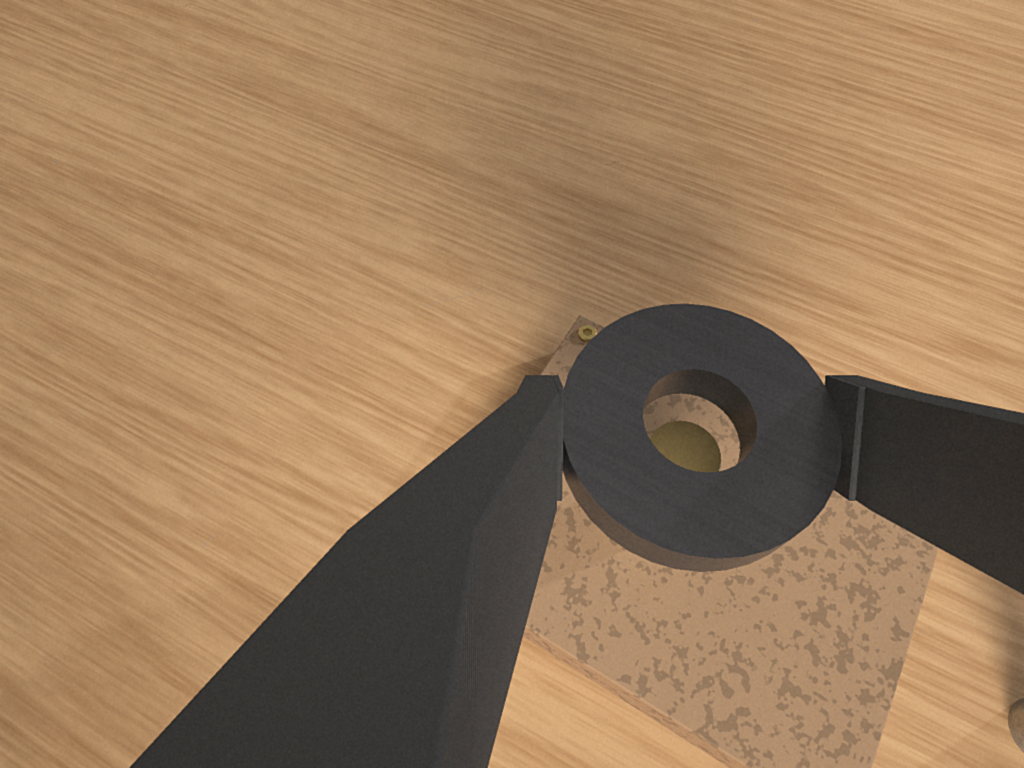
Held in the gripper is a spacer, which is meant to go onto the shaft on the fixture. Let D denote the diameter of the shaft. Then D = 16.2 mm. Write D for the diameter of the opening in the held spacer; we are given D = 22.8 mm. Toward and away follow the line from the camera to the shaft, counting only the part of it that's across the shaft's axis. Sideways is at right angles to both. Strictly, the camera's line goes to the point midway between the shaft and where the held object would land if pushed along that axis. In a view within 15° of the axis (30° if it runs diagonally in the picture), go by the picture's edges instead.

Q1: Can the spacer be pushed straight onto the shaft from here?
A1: Yes. It's lined up and straight, so slide it straight on.
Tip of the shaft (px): (684, 454)
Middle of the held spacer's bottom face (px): (686, 440)
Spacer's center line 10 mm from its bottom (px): (698, 421)
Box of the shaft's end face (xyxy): [647, 420, 721, 489]
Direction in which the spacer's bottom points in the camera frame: [-0.01, 0.47, 0.88]
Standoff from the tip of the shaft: 3.8 mm
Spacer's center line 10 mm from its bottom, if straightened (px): (697, 421)
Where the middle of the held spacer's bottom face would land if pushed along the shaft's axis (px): (682, 447)
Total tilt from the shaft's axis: 0°
